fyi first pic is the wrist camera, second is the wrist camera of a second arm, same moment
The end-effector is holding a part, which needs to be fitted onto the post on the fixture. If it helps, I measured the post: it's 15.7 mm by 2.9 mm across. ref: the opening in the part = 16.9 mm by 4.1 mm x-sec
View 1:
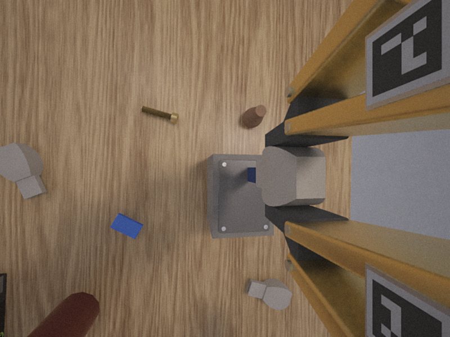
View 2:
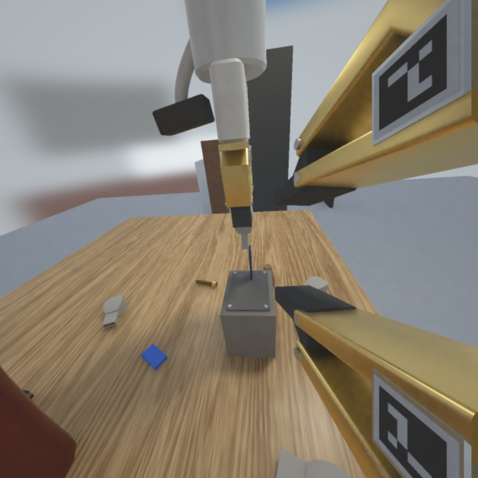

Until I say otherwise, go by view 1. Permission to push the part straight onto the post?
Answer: No. Shift the part 2 mm down in the image and 6 mm farther from the camera. Then push it straight on.
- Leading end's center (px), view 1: (260, 173)
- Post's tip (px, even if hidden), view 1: (266, 176)
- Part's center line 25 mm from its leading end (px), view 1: (273, 174)
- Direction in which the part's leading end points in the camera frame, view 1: [-0.17, 0.00, 0.98]
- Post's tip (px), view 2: (249, 247)
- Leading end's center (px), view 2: (245, 245)
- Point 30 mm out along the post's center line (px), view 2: (248, 229)
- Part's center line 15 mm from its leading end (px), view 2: (244, 236)
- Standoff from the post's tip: 2 mm
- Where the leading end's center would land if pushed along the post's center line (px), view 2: (245, 246)
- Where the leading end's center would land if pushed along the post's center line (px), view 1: (260, 173)
